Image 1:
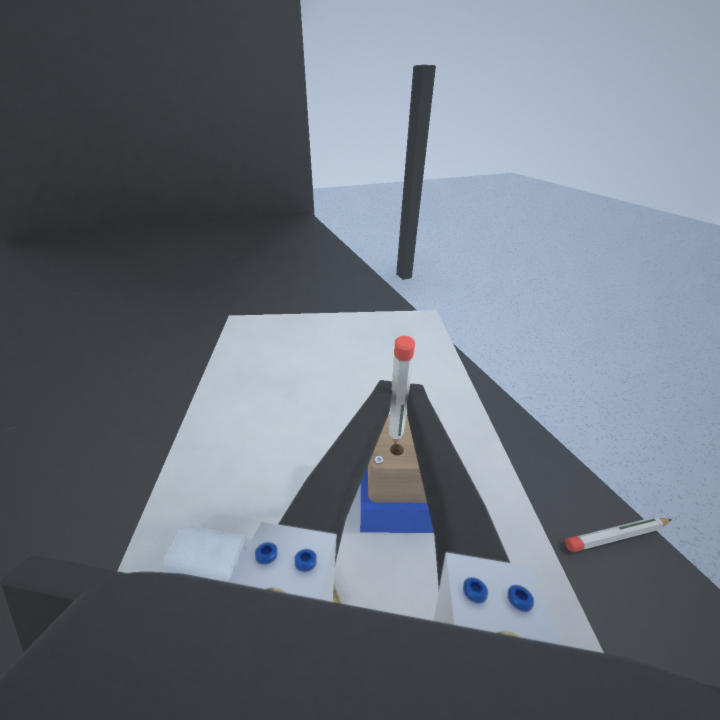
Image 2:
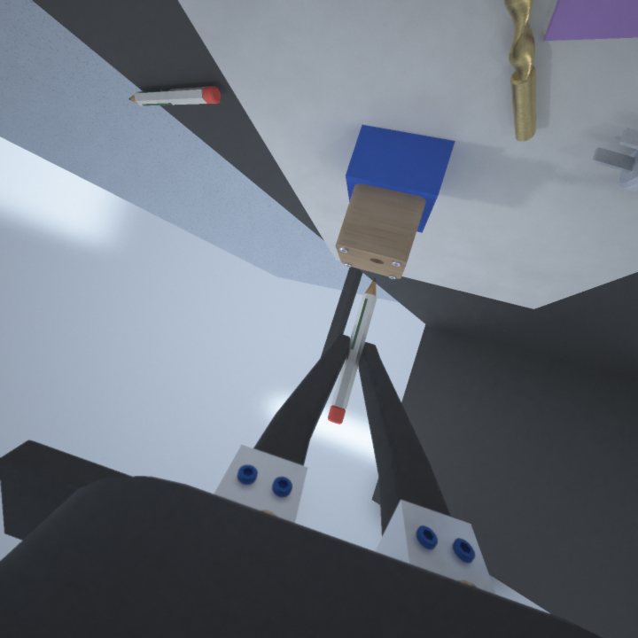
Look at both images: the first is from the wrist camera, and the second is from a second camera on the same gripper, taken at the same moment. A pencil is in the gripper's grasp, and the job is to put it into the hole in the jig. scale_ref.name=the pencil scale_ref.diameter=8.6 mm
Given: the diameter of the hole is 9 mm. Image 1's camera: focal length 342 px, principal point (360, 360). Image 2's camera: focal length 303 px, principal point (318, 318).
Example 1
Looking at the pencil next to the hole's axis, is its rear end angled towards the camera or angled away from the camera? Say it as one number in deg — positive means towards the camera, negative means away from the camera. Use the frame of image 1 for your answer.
9
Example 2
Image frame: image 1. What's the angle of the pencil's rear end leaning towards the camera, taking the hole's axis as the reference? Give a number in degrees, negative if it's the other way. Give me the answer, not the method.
9
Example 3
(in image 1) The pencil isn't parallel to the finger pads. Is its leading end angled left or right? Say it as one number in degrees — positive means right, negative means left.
1
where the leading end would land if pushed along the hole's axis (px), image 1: (393, 454)
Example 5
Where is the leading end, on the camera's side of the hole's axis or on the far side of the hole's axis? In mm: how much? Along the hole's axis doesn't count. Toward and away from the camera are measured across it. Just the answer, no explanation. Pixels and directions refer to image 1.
camera's side, 4 mm
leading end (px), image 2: (375, 277)
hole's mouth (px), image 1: (396, 449)
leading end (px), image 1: (395, 443)
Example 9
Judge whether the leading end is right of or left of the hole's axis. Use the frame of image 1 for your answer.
left
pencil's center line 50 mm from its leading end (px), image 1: (400, 393)
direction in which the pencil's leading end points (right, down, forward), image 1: [0.03, 0.67, 0.74]
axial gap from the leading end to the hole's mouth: 11 mm
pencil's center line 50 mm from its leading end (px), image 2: (352, 358)
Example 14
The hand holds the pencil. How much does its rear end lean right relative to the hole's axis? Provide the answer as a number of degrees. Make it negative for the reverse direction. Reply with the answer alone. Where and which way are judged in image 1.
-1
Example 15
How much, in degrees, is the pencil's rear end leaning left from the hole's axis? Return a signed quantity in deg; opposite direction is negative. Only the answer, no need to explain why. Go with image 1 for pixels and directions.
1
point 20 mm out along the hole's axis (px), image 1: (399, 428)
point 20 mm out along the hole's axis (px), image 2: (367, 292)
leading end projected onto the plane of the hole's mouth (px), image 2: (380, 260)
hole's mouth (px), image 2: (377, 261)
